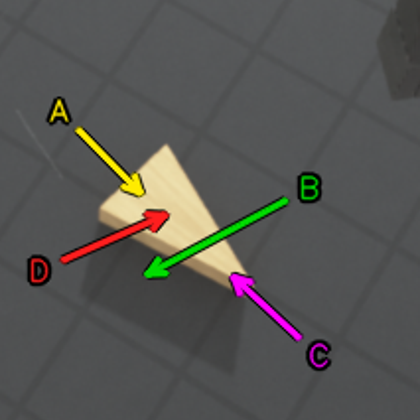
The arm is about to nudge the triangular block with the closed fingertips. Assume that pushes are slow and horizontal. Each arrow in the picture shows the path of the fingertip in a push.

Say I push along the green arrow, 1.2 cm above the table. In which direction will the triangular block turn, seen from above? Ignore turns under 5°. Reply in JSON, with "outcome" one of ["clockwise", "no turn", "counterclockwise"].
{"outcome": "clockwise"}

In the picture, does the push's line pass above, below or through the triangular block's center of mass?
Below it

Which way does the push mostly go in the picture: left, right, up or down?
left

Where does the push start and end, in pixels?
From (285, 201) to (148, 273)
